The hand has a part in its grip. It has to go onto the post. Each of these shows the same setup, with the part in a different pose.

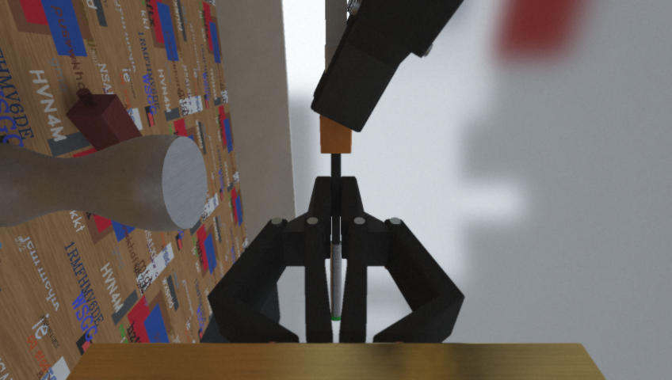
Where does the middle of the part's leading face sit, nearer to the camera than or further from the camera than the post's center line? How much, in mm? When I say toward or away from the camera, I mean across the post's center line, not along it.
0.0 mm
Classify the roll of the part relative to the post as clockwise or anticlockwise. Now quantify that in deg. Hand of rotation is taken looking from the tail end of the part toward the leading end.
0 deg
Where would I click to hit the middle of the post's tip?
(335, 153)
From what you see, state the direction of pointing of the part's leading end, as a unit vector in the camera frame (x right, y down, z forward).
[0.00, 0.84, 0.54]
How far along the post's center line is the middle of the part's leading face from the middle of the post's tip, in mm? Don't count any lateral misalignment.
2.5 mm

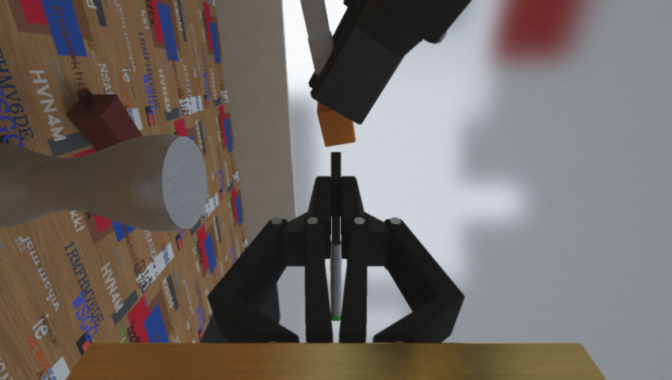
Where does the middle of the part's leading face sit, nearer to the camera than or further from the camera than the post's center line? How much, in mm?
0.1 mm further
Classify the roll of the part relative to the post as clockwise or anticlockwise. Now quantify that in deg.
0 deg
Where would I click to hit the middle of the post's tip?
(335, 153)
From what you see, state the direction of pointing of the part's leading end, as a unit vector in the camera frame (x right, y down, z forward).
[0.18, 0.74, 0.65]
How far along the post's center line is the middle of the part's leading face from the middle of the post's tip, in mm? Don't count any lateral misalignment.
7.8 mm

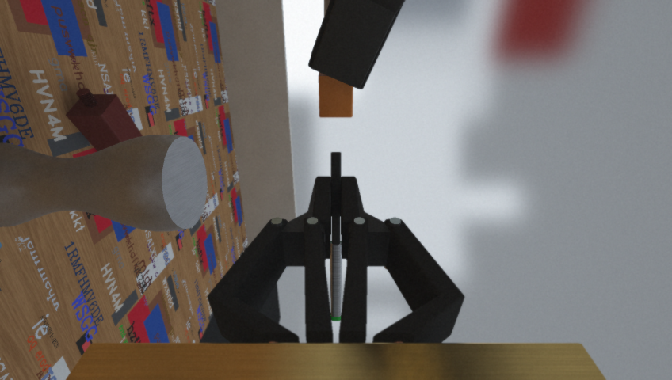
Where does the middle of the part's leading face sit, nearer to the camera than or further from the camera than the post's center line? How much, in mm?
0.1 mm nearer
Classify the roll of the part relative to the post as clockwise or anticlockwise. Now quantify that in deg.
0 deg
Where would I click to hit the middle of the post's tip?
(335, 153)
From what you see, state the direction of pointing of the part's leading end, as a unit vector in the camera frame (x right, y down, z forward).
[0.00, 0.84, 0.54]
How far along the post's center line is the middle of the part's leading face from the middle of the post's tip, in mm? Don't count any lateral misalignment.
19.9 mm

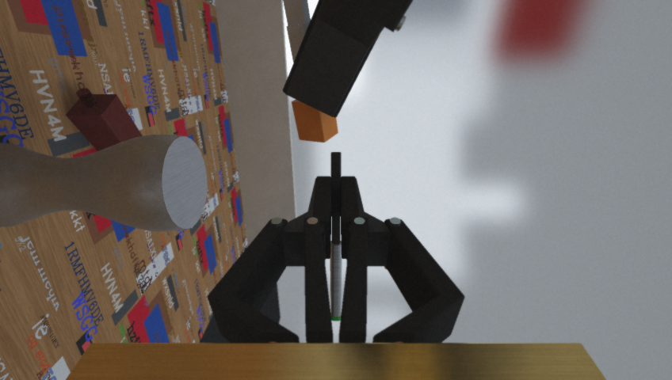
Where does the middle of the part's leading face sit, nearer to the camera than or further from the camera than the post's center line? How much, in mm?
4.0 mm nearer
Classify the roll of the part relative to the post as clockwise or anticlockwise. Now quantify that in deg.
32 deg clockwise
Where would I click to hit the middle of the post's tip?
(335, 153)
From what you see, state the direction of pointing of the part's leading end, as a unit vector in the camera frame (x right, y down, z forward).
[0.13, 0.85, 0.50]
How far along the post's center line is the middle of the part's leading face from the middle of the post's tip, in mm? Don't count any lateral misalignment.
10.4 mm

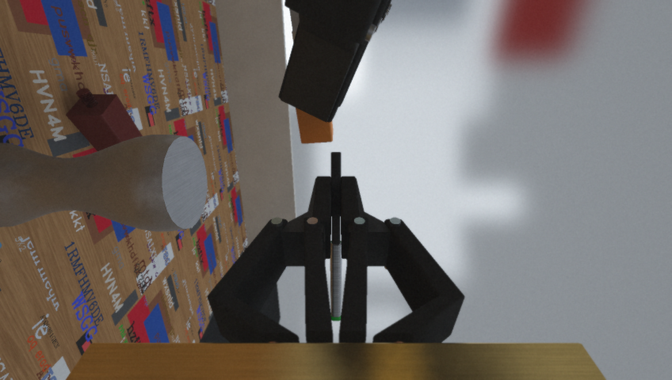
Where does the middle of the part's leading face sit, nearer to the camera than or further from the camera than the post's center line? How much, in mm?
0.2 mm nearer
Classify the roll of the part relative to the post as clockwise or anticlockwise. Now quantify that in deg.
1 deg clockwise
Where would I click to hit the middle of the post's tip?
(335, 153)
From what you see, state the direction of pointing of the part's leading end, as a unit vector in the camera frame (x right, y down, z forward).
[0.08, 0.80, 0.59]
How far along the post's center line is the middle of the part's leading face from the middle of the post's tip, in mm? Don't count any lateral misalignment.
8.5 mm

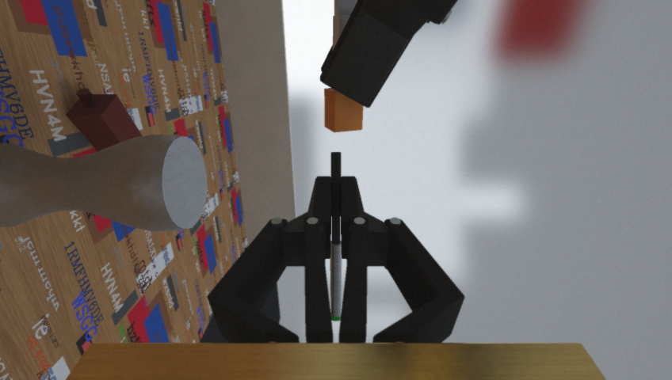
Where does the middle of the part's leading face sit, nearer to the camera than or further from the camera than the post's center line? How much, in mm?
0.1 mm nearer
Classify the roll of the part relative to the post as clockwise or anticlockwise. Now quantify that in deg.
23 deg anticlockwise
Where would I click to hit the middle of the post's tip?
(335, 153)
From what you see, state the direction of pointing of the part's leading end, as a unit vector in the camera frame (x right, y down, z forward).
[-0.01, 0.91, 0.42]
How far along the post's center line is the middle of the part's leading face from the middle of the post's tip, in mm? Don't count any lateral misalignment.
12.7 mm

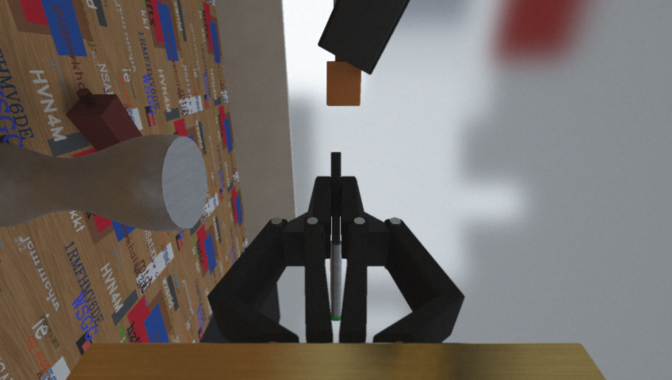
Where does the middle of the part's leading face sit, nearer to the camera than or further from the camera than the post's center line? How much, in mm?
0.1 mm further
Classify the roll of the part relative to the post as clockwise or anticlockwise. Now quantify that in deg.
0 deg
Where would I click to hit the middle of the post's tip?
(335, 153)
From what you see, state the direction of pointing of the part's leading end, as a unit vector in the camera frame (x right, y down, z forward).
[-0.01, 0.91, 0.41]
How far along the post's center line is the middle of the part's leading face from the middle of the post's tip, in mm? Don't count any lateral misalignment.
24.1 mm

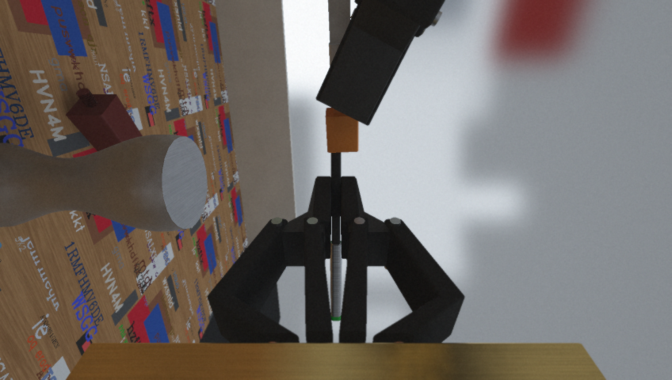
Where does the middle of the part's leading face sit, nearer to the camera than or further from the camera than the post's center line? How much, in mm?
0.2 mm nearer
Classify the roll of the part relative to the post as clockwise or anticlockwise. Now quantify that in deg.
0 deg
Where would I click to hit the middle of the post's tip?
(335, 153)
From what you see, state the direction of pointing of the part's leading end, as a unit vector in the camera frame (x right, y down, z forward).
[0.03, 0.83, 0.56]
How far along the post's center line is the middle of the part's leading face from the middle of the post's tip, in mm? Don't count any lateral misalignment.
3.3 mm
